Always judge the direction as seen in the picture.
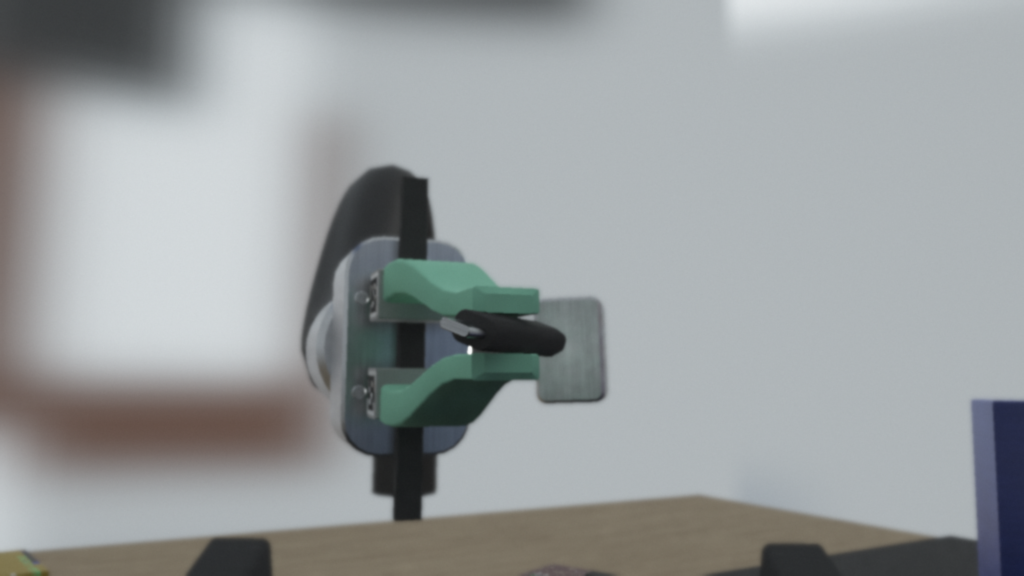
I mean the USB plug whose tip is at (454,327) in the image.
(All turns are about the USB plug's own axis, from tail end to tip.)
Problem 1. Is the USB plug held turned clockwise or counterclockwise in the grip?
clockwise
